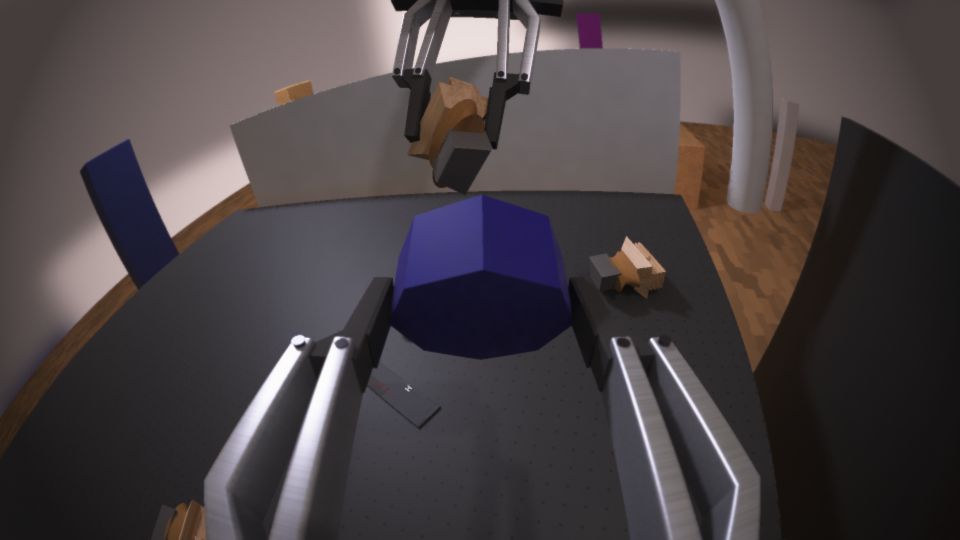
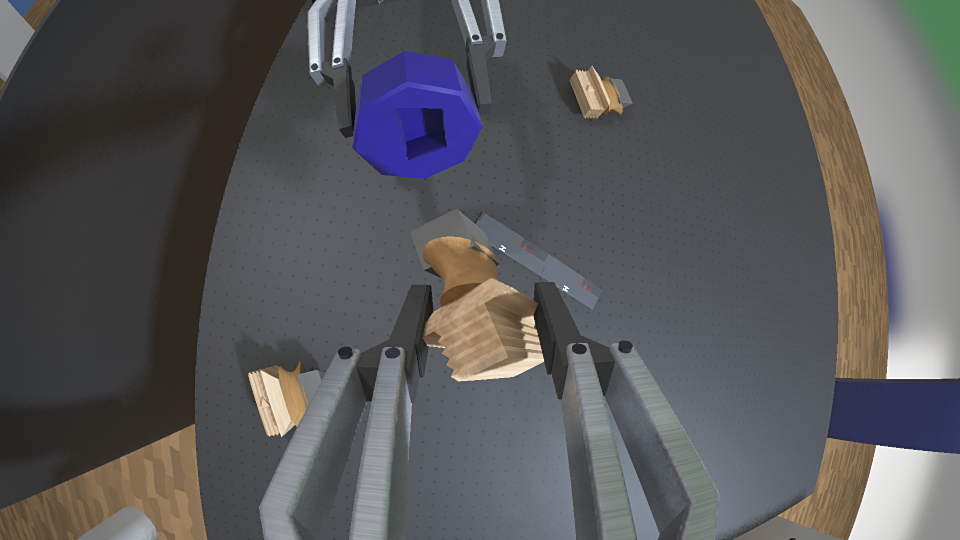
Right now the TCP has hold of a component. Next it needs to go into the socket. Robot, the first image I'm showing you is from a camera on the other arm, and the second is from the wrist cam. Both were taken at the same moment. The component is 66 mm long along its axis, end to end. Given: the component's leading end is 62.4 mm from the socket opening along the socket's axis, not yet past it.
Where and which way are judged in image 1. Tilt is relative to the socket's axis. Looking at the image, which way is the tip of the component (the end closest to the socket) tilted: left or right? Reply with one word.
right

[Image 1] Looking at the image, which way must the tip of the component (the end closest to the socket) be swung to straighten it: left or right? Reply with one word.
left

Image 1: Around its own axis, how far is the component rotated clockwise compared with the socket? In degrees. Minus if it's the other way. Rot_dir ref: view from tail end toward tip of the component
-26

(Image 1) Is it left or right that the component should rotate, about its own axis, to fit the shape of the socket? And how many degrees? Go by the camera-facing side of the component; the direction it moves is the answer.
Left, 26°

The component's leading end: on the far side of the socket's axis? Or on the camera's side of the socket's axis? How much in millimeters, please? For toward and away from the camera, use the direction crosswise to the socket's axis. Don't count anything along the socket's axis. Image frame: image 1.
Far side, 6.0 mm

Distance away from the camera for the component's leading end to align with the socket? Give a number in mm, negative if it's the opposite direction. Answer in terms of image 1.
-6.0

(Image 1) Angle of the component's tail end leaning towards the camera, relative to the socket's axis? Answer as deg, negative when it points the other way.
-1

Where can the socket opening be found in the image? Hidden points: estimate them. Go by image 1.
(472, 248)

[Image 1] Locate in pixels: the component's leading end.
(462, 169)

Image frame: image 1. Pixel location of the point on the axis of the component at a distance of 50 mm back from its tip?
(449, 125)

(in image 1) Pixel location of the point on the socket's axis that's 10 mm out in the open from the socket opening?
(472, 231)

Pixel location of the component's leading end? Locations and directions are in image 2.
(451, 231)

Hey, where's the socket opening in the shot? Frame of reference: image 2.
(423, 132)

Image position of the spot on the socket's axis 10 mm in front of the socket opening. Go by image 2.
(424, 144)

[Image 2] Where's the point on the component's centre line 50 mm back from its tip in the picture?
(495, 332)

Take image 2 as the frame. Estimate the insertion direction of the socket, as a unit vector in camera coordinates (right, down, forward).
[-0.18, -0.88, 0.43]

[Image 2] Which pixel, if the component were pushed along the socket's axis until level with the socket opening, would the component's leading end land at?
(435, 138)

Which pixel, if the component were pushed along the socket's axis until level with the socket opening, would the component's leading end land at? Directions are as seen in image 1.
(458, 256)

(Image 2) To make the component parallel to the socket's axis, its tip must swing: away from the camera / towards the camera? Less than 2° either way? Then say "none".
none

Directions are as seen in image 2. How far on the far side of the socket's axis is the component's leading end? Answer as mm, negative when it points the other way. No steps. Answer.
5.7

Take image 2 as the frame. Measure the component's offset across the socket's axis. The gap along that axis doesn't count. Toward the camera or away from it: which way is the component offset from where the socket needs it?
Away
